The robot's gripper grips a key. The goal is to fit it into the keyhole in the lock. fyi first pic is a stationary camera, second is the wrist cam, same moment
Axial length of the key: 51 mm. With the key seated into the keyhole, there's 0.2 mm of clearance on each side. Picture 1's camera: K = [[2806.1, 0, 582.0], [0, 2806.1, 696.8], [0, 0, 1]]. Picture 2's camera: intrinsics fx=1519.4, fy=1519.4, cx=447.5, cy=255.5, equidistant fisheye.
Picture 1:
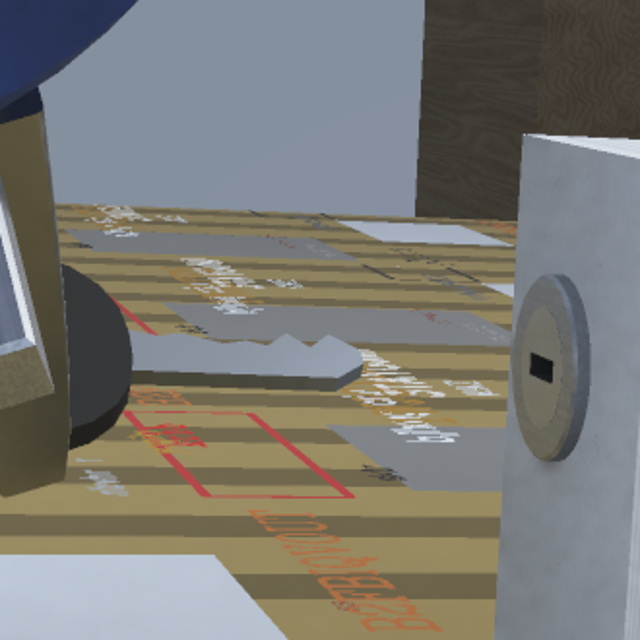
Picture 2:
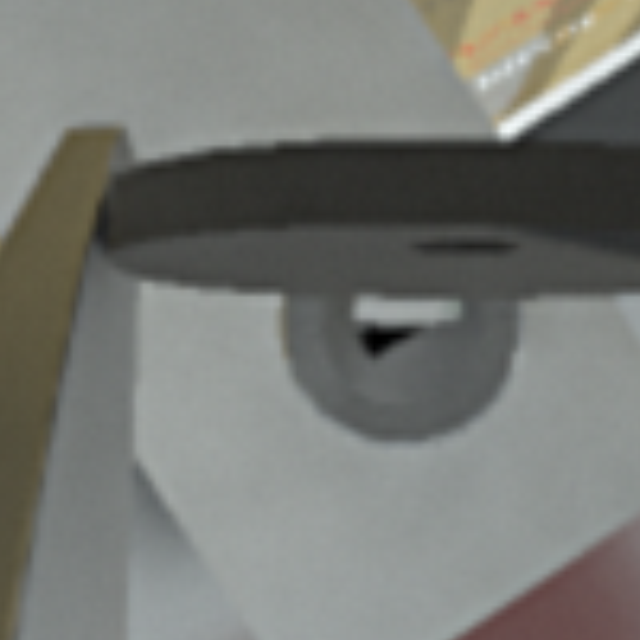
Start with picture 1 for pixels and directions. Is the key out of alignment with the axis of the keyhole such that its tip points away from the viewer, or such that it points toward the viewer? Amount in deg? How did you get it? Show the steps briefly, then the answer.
Tip at (360, 364)
20 mm back along its center line: (164, 356)
If it were straight, that would be at (165, 360)
The difference has a component of 1.8 px away from the viewer
At about 2.17 px/mm, that's 1.8 / 2.17 = 0.8 mm
Its tail end leans asin(0.8 / 20) = 2° that way, so its tip points toward the viewer
=> toward, 2 deg
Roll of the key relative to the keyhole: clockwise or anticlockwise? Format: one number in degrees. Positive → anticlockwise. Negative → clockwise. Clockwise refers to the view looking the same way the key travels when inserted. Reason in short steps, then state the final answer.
Across its tip, its midline runs from (358, 370) to (362, 357)
Matched to the keyhole, that would run from (360, 373) to (361, 354)
So it's rolled about 34° clockwise
=> -34
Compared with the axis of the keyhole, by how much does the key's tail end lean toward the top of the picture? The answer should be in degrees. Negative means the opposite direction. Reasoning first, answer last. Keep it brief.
Tip at (360, 364)
20 mm back along its center line: (164, 356)
If it were straight, that would be at (165, 360)
The difference has a component of 4.6 px toward the top of the picture
At about 10.17 px/mm, that's 4.6 / 10.17 = 0.5 mm
Its tail end leans asin(0.5 / 20) = 1° that way, so its tip points toward the bottom of the picture
=> +1
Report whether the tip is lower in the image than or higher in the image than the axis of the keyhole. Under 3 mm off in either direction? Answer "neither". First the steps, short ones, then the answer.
Tip at (360, 364), keyhole at (541, 367)
Gap along the axis ≈ 19.5 mm
Pushed straight in, it lands at (541, 366)
Its miss has a component of 1.1 px toward the top of the picture
Scale that way ≈ 9.7 px/mm
Offset = 1.1 / 9.7 = 0.1 mm
=> neither
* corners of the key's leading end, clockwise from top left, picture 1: (360, 350), (363, 363), (360, 377), (357, 364)
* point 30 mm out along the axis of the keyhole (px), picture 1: (259, 363)
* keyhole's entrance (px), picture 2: (401, 324)
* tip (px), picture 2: (403, 308)
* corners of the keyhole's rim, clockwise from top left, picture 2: (355, 336), (430, 287), (447, 312), (372, 362)
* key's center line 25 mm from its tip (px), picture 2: (428, 267)
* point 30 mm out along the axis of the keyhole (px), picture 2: (403, 294)
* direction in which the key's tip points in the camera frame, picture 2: [-0.08, 0.11, 0.99]
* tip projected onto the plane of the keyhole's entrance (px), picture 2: (402, 325)
